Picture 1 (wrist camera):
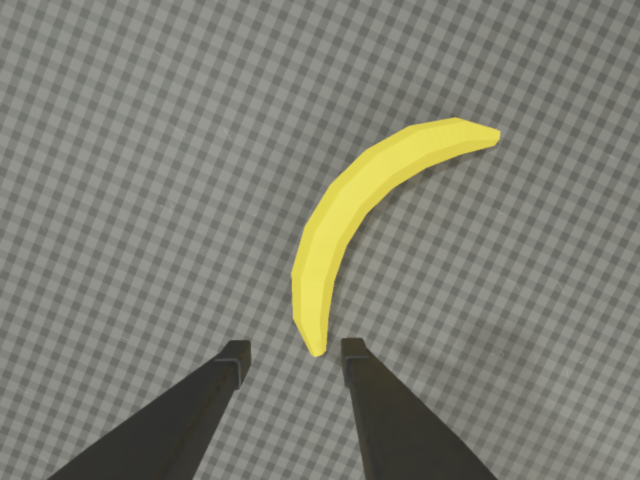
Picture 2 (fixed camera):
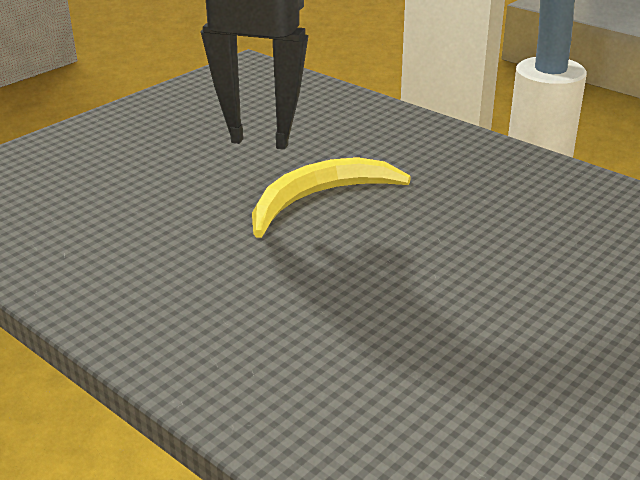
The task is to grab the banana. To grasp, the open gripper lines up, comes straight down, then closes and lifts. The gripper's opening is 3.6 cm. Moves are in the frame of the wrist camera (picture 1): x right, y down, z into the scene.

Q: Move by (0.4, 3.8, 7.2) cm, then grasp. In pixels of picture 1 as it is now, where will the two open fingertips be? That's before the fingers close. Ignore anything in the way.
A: (283, 367) and (338, 365)

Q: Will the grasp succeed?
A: No.
